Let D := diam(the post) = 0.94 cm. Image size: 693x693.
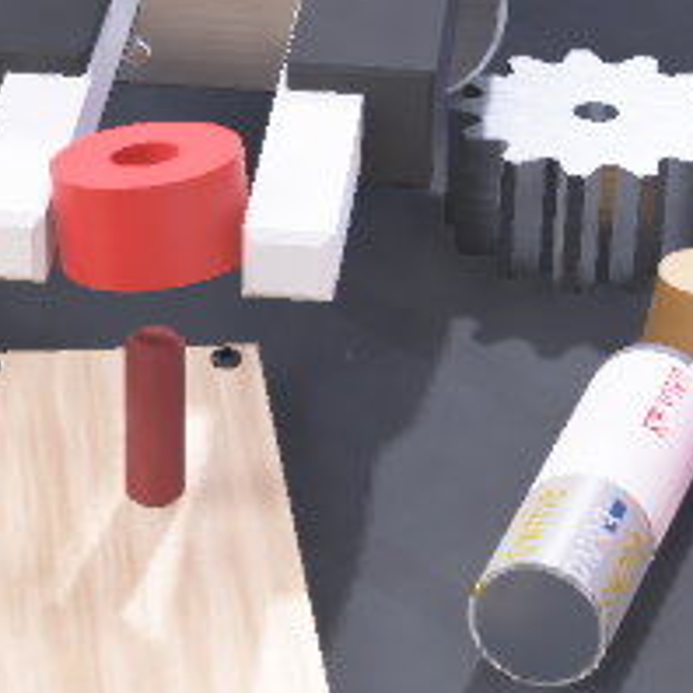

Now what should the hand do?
Swing the held object's rear end 7° to the right and 7° nearer to the camera, pivoting on its bottom. Then push it straight on.
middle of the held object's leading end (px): (158, 256)
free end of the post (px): (155, 335)
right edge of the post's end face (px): (176, 335)
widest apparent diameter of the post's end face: 42 px
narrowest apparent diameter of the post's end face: 20 px
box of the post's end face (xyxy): [134, 325, 176, 345]
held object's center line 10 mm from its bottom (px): (150, 193)
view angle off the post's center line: 61°
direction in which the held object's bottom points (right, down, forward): [0.11, 0.91, 0.39]
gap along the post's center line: 13.2 mm
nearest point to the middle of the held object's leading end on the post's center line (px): (155, 257)
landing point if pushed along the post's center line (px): (157, 334)
